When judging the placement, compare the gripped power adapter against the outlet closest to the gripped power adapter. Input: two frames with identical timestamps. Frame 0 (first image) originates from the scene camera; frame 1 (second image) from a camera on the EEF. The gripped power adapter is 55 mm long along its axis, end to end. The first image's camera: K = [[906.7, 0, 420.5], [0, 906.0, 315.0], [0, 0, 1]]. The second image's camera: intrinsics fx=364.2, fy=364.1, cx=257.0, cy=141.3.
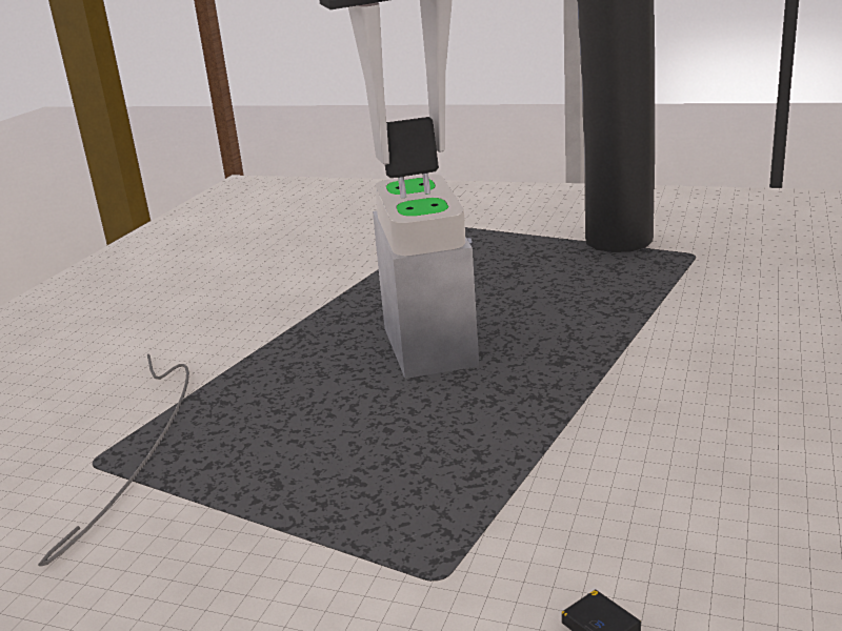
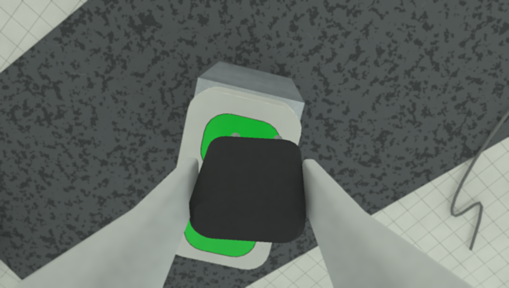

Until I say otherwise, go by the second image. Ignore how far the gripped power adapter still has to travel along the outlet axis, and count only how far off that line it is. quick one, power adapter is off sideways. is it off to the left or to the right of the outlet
to the right
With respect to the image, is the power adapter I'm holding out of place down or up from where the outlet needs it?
up
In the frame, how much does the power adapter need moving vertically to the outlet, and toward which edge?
7.6 mm, toward the bottom edge
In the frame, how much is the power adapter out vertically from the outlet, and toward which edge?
7.6 mm, toward the top edge
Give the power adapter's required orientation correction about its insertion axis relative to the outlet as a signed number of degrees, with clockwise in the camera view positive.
11°
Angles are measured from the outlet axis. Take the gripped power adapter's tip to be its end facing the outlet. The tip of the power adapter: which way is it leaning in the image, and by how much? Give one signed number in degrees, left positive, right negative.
-4°
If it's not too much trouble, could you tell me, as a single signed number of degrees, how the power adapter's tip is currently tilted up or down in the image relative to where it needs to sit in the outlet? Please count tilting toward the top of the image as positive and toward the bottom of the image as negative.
+18°
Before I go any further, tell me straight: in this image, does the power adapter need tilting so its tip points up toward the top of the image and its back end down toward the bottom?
No
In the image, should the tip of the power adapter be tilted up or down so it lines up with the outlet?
down
